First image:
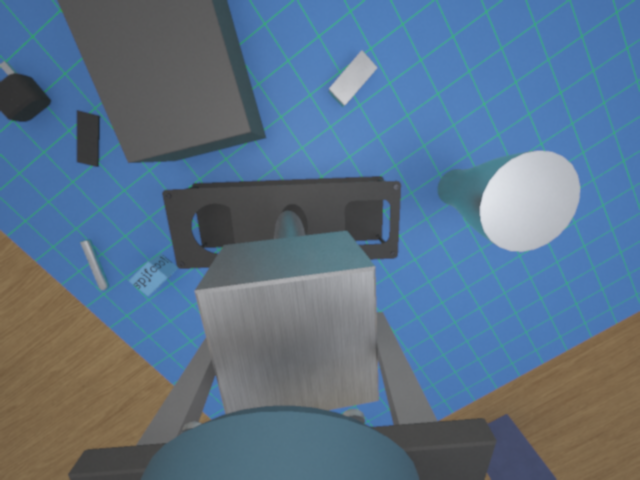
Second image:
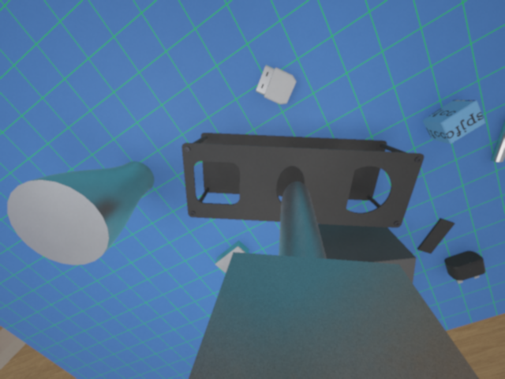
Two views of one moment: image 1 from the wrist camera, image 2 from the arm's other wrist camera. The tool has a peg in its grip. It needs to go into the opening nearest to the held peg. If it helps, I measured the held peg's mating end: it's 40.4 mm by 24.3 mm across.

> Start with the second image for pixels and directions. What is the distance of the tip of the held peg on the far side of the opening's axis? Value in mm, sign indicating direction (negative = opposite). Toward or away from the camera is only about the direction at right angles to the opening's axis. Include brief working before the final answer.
The second image: tip at (295, 203), opening at (290, 187)
The first image: tip at (289, 233), opening at (293, 226)
Let g be the gap along the axis, d the offset away from the second image's camera, and s the offset to the right in the second image
s ≈ 0.4 mm
In the second image it looks 14.2 mm out along the axis: 0.39 g + 0.92 d = 14.2
In the first image it looks 6.9 mm out along the axis: 0.25 g - 0.76 d + 0.59 s = 6.9
Solving: g = 32.1 mm, d = 1.8 mm
=> 1.8
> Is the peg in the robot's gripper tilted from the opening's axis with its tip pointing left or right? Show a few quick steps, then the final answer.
Tip at (295, 203)
50 mm back along its center line: (299, 237)
If it were straight, that would be at (306, 239)
The difference has a component of 6.5 px left
At about 1.61 px/mm, that's 6.5 / 1.61 = 4.0 mm
Its back end leans asin(4.0 / 50) = 5° that way, so its tip points right
=> Right
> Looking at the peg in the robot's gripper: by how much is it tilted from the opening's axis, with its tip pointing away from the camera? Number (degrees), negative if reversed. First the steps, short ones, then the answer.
If it were straight, the peg would be seen about 28° from end-on
It's seen about 25° from end-on
Its back end leans 28 - 25 = 3° towards the camera, so its tip points away from the camera
=> 3
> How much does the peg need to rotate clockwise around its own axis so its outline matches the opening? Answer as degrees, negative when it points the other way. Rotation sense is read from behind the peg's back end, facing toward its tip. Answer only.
3
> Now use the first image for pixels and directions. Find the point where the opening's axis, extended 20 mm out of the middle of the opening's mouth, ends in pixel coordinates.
(292, 231)
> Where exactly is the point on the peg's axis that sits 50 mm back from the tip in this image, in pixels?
(291, 254)
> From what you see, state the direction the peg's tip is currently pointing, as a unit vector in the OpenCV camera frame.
[-0.14, -0.29, 0.95]
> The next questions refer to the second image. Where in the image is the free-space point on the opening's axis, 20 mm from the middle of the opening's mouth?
(293, 195)
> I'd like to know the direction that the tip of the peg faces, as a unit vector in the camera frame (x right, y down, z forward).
[0.12, -0.36, 0.92]
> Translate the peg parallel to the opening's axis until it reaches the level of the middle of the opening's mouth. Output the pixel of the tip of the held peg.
(291, 188)
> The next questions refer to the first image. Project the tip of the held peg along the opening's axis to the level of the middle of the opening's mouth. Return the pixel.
(292, 224)
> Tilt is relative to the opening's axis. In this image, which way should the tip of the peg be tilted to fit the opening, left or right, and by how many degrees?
Right, 5 degrees
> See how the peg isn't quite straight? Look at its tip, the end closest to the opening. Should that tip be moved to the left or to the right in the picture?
Right
